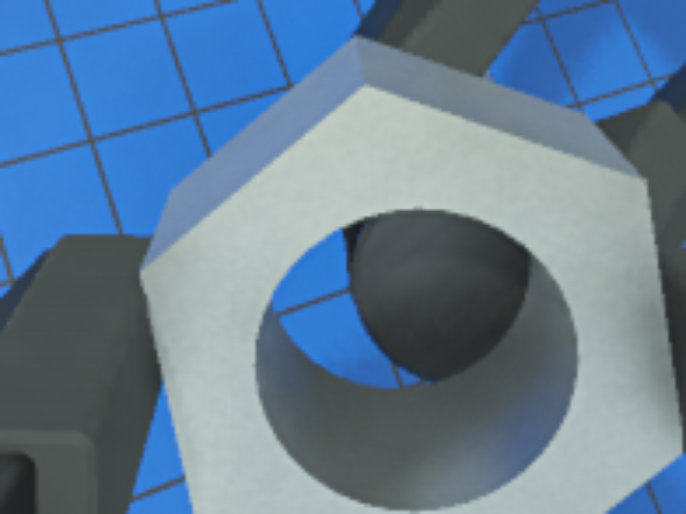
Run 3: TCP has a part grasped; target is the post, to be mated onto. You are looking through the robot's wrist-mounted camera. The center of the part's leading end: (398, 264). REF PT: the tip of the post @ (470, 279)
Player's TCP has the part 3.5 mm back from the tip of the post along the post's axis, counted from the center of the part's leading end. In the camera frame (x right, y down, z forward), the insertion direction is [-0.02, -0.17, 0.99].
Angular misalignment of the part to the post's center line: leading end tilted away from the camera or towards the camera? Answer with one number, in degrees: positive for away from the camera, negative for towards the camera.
0

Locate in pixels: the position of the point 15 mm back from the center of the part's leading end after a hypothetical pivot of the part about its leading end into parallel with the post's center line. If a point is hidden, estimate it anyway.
(412, 332)

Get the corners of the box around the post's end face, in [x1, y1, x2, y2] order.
[358, 171, 582, 384]

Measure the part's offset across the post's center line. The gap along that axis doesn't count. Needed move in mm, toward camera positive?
-4.8 mm

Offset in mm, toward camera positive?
4.8 mm

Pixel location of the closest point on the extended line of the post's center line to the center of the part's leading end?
(475, 293)

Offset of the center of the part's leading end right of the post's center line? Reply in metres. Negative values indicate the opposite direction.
-0.0062

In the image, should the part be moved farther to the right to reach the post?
Yes

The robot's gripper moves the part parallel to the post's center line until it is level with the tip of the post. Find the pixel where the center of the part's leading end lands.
(395, 251)

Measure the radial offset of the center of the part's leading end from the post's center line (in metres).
0.0079
